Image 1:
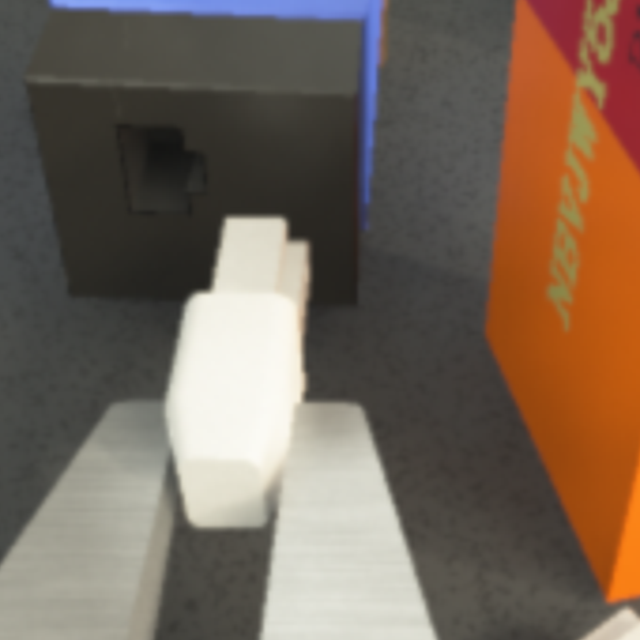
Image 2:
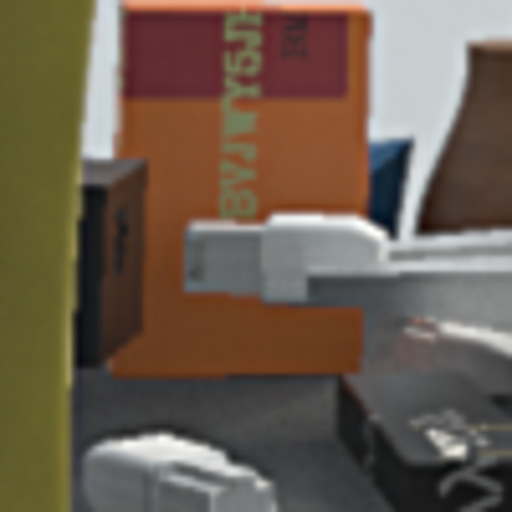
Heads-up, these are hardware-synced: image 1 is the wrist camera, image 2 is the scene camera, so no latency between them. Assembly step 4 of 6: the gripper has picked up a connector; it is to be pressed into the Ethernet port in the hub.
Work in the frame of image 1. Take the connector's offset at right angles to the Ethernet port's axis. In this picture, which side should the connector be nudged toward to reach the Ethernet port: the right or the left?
It should be nudged toward the left.
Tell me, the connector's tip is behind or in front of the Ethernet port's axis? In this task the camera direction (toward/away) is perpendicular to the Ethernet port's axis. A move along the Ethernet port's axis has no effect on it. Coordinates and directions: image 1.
behind
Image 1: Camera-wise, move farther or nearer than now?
Nearer
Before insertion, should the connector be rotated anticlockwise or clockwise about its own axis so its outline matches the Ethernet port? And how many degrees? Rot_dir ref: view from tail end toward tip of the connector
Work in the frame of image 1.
clockwise, 2°
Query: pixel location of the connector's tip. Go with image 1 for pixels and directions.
(260, 257)
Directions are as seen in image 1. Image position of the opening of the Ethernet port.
(155, 171)
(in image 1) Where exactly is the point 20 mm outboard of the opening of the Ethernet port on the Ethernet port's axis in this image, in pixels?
(126, 278)
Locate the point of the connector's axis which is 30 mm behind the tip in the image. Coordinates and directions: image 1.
(231, 444)
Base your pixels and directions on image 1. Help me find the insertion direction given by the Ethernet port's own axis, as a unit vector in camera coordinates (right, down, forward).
[0.00, -0.72, 0.70]
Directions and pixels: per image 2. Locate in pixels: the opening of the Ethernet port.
(119, 241)
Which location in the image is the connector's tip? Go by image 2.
(187, 256)
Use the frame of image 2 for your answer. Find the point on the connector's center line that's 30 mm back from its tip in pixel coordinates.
(347, 262)
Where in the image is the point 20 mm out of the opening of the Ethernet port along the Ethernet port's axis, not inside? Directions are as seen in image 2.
(228, 245)
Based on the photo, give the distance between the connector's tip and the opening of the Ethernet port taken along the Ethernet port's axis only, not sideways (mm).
10 mm
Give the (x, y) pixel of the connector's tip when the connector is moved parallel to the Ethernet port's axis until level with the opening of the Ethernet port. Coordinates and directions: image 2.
(133, 255)
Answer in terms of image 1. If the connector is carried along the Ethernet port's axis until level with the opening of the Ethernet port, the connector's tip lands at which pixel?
(268, 205)
